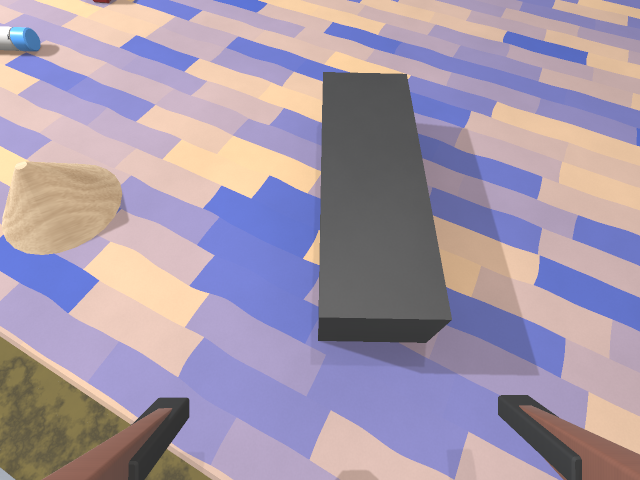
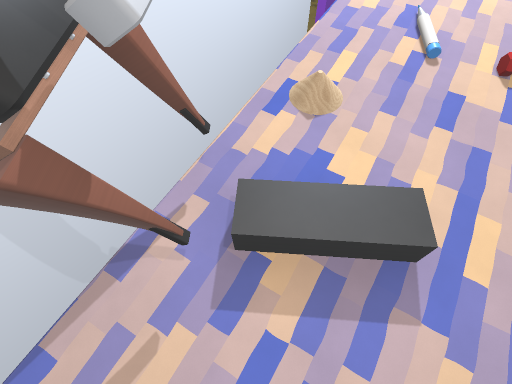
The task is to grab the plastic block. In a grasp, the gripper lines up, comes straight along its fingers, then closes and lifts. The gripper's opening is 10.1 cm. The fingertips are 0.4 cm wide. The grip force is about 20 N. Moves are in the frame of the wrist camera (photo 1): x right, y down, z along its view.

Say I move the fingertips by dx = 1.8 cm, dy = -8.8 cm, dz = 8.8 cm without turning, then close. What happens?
It's held firmly, and lifts cleanly.
